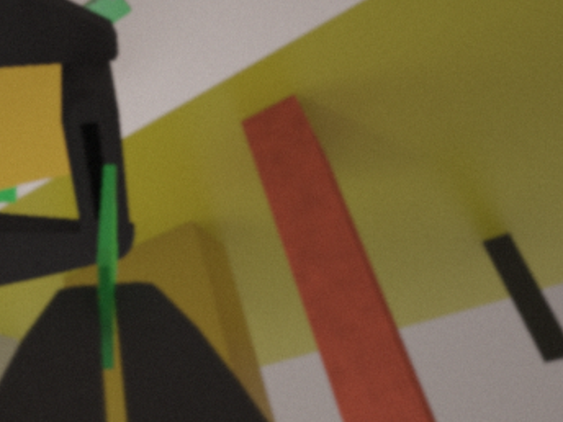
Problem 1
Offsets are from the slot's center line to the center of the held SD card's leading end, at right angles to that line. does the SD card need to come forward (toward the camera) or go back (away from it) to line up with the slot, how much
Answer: forward, 2 mm
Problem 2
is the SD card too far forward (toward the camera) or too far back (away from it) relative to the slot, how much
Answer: too far back, 2 mm
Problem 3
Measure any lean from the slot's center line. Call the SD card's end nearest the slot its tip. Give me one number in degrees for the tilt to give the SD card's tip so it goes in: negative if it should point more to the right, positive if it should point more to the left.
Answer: +5°
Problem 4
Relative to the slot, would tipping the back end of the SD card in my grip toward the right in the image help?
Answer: Yes
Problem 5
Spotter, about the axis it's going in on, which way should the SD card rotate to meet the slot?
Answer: Counterclockwise
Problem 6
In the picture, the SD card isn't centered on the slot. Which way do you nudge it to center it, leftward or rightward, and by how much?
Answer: Leftward, 2 mm
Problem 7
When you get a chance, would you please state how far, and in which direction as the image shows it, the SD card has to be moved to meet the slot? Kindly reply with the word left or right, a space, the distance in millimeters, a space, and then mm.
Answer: left 2 mm
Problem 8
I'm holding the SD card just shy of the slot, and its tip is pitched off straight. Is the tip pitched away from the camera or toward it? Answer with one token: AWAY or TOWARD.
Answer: AWAY
